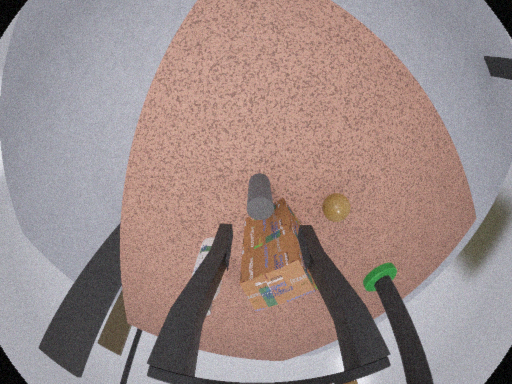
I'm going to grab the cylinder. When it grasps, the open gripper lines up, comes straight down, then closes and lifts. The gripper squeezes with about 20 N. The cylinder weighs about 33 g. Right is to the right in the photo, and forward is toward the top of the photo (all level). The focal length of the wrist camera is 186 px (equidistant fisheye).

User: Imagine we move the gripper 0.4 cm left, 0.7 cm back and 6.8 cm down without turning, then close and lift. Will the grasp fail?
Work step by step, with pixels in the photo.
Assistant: Open fingertips: [236, 196] and [283, 197]
Their height above the table: 3.6 cm
Way in: clear.
The fingers overlap it by 2.6 cm from their tips.
Width at the pads: 2.6 cm
Once gripped, the pads press on it head-on.
Weight: about 33 g
Center of mass: [259, 194], 0.0 cm horizontally from the middle of where it's gripped
The pads can hold that.
Answer: No.

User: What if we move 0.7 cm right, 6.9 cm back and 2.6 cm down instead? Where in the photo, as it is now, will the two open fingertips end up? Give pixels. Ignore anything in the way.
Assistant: [246, 262] and [291, 262]

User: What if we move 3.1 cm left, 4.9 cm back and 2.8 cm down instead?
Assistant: [210, 248] and [258, 250]
